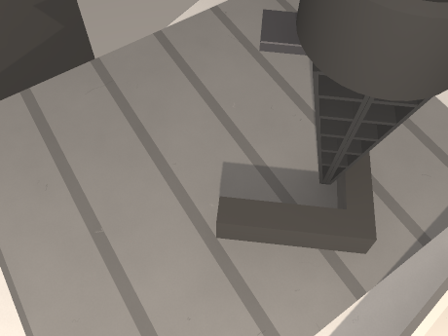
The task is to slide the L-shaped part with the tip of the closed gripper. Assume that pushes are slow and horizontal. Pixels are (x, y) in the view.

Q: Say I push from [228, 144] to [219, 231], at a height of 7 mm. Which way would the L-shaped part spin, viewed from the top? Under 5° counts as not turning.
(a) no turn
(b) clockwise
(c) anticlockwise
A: c
